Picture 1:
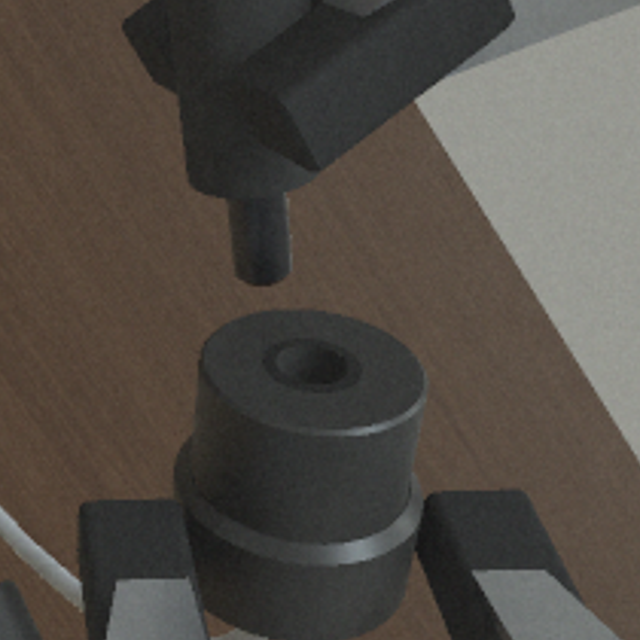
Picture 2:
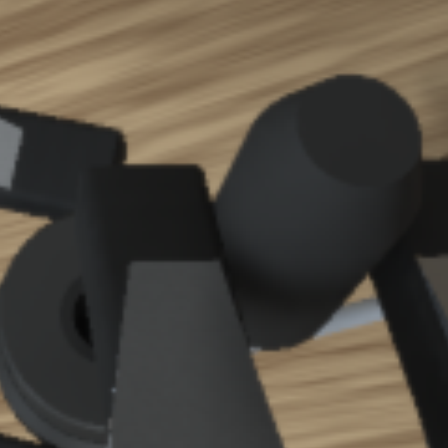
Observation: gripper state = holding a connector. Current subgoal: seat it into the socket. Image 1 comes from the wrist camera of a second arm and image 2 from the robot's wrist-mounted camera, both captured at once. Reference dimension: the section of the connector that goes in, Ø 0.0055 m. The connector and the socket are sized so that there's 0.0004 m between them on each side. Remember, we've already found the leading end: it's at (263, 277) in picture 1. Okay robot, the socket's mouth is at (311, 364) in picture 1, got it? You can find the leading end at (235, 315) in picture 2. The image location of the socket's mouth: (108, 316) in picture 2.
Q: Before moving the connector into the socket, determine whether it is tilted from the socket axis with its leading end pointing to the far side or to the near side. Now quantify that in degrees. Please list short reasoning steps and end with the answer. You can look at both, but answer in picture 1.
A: If it were straight, the connector would be seen about 60° from end-on
It's seen about 62° from end-on
Its rear end leans 62 - 60 = 2° to the far side, so its leading end points to the near side
=> 2° to the near side

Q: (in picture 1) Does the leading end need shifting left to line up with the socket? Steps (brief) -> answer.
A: Leading end at (263, 277), socket at (311, 364)
Gap along the axis ≈ 3.0 mm
Pushed straight in, it lands at (260, 303)
Its miss has a component of 58.3 px left
Scale that way ≈ 11.18 px/mm
Offset = 58.3 / 11.18 = 5.2 mm
=> no

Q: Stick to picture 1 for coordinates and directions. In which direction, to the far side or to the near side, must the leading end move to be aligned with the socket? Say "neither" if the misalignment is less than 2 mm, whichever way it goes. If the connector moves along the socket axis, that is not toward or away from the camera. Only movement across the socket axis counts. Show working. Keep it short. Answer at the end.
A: Leading end at (263, 277), socket at (311, 364)
Gap along the axis ≈ 3.0 mm
Pushed straight in, it lands at (260, 303)
Its miss has a component of 54.3 px to the far side
Scale that way ≈ 5.76 px/mm
Offset = 54.3 / 5.76 = 9.4 mm
=> near side
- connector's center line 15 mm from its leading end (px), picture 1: (250, 130)
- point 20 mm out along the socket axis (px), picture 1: (340, 161)
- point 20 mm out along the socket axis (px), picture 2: (112, 277)
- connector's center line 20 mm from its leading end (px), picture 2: (286, 239)
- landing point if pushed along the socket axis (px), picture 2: (232, 320)

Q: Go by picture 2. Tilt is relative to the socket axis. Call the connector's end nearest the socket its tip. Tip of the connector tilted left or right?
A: Left

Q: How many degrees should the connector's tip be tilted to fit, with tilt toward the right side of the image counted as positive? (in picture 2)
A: 6°

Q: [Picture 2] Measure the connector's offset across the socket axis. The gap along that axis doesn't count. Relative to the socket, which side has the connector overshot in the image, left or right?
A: Right

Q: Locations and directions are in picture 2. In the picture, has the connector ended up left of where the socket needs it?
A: No

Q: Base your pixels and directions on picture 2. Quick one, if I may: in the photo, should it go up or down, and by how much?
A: Up, 0.6 mm
